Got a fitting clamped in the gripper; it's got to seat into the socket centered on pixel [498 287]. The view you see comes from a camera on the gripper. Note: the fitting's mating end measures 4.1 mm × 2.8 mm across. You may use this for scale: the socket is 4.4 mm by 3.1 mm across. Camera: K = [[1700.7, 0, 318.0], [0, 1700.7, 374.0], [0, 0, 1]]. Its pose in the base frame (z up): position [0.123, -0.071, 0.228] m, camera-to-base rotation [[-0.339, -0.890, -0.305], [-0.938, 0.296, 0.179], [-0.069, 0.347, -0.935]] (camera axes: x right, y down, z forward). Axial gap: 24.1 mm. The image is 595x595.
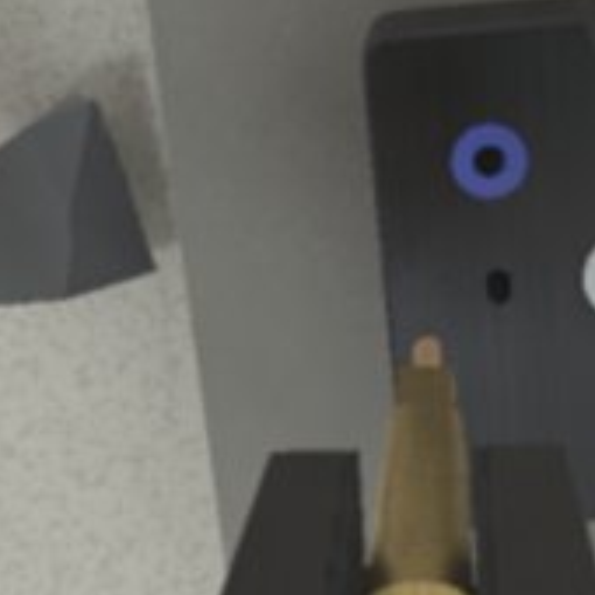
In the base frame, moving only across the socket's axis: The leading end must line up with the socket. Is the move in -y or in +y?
-y

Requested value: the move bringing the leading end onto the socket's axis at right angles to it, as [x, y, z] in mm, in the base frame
[-2.7, -7.6, 0.0]

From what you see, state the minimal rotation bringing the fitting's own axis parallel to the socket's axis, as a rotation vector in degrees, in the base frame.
[0, 0, 0]

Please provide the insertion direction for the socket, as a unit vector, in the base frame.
[0.00, 0.00, -1.00]

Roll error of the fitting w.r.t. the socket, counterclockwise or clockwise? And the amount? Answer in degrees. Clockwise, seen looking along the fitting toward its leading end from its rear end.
clockwise, 3°

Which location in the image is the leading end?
(428, 354)

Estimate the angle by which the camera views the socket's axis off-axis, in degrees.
17°

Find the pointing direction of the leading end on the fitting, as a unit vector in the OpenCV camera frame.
[0.07, -0.35, 0.94]

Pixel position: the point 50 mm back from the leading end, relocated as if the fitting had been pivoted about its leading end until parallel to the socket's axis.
(422, 570)

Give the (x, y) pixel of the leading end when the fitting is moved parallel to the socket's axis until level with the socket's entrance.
(430, 286)
